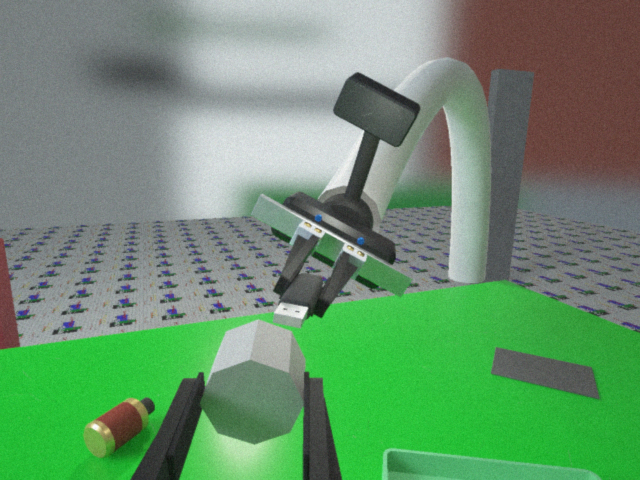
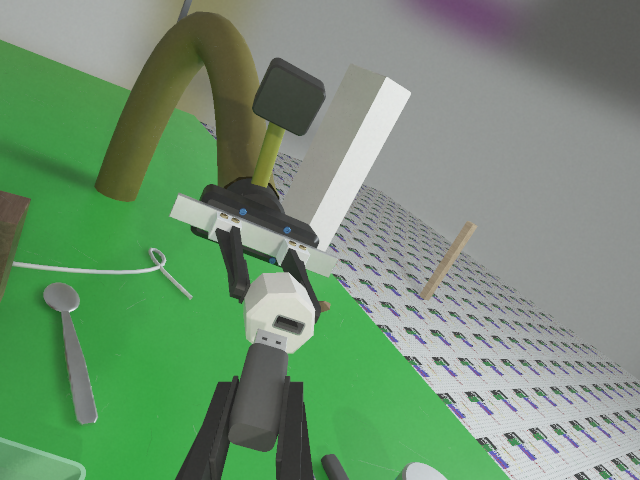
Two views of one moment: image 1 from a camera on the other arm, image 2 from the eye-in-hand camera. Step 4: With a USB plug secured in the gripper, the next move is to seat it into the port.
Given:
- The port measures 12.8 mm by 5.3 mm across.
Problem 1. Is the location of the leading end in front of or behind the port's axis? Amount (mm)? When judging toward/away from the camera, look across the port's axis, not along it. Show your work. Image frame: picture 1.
Picture 1: leading end at (287, 320), port at (252, 352)
Picture 2: leading end at (271, 337), port at (289, 325)
Let g be the gap along the axis, d the offset away from picture 1's camera, and s the offset to the right in picture 1
s ≈ 11.3 mm
In picture 1 it looks 14.5 mm out along the axis: 0.58 g - 0.81 d + 0.05 s = 14.5
In picture 2 it looks 2.2 mm out along the axis: 0.51 g + 0.73 d - 0.45 s = 2.2
Solving: g = 19.2 mm, d = -3.4 mm
Answer: in front, 3.4 mm
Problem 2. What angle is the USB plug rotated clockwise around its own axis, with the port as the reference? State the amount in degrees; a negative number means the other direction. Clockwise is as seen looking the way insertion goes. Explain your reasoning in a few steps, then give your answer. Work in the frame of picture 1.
Across its leading end, its midline runs from (273, 317) to (301, 323)
Matched to the port, that would run from (273, 319) to (301, 322)
So it's rolled about 7° anticlockwise
Answer: -7
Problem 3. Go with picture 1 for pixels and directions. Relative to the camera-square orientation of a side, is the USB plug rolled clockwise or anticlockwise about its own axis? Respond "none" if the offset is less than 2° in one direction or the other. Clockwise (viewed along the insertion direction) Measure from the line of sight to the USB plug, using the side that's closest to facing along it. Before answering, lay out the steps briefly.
Across its leading end, its midline runs from (273, 317) to (301, 323)
Square to the camera, that would run from (274, 313) to (300, 328)
So it's rolled about 20° clockwise
Answer: clockwise
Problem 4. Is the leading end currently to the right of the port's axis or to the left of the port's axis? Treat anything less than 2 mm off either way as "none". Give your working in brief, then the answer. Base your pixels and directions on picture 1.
Leading end at (287, 320), port at (252, 352)
Gap along the axis ≈ 19.3 mm
Pushed straight in, it lands at (284, 348)
Its miss has a component of 31.3 px to the right
Scale that way ≈ 2.76 px/mm
Offset = 31.3 / 2.76 = 11.3 mm
Answer: right
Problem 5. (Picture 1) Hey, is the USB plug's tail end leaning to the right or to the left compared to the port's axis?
right
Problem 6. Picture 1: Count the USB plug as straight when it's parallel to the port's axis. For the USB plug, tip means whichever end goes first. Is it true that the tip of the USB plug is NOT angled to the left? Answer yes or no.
no
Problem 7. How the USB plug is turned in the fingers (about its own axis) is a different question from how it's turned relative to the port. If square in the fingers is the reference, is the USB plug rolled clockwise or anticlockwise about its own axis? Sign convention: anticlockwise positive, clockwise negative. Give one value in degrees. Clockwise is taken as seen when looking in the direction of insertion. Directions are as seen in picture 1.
-19
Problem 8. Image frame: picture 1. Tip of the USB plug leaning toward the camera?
Yes
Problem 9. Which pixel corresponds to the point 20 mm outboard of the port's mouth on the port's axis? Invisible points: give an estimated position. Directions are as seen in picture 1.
(258, 323)
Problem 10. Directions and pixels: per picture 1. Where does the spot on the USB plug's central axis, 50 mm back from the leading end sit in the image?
(310, 281)
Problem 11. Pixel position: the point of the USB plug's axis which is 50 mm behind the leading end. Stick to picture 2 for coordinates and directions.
(252, 437)
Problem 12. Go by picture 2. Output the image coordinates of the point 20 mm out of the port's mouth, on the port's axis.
(296, 350)
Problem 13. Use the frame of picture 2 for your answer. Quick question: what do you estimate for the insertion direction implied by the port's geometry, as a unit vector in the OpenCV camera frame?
[-0.21, -0.30, 0.93]
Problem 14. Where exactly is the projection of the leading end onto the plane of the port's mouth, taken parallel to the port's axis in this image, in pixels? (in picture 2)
(266, 313)
